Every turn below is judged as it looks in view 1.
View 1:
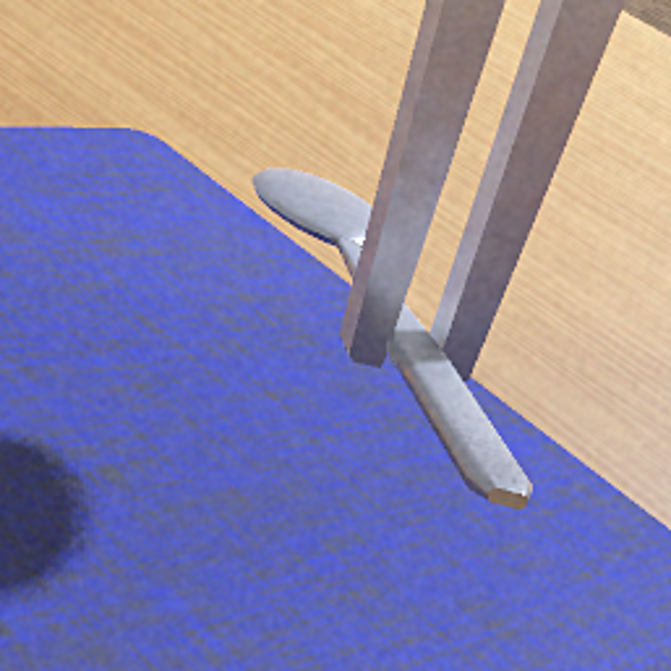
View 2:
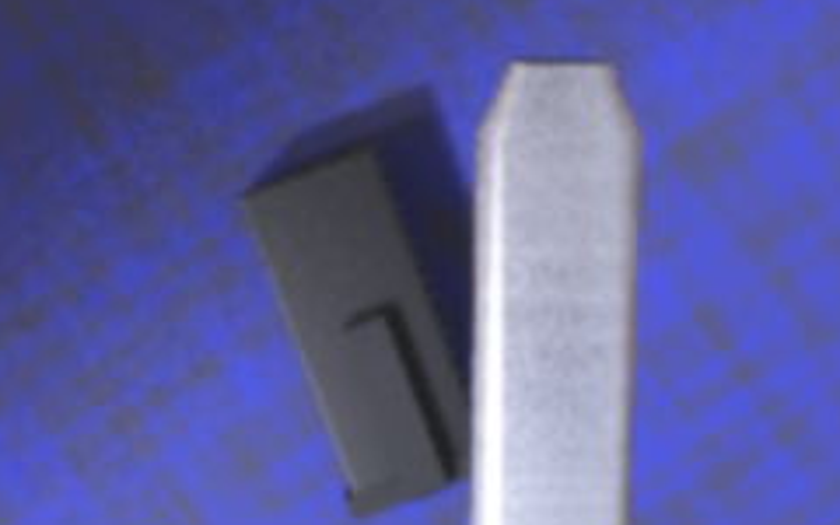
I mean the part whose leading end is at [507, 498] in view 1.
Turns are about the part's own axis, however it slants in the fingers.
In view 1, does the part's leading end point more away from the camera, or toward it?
Toward
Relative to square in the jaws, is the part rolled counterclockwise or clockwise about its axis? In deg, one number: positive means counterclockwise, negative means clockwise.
-3.0
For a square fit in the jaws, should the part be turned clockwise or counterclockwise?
Counterclockwise
